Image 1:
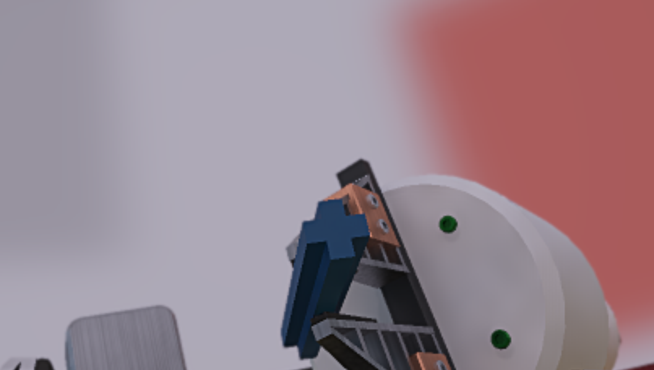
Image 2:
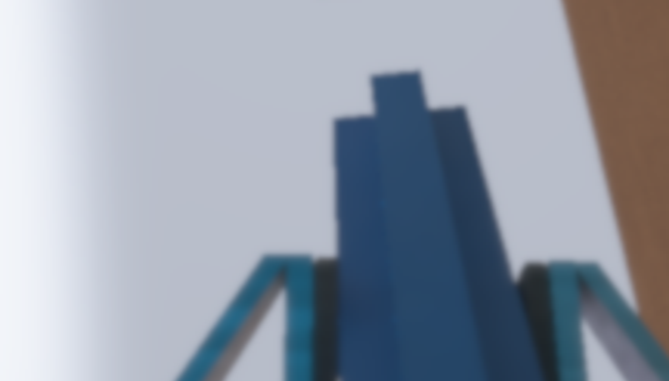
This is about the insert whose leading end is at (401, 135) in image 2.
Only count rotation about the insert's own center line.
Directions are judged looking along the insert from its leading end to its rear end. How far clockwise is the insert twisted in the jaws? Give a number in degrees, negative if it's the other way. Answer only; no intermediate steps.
7.4
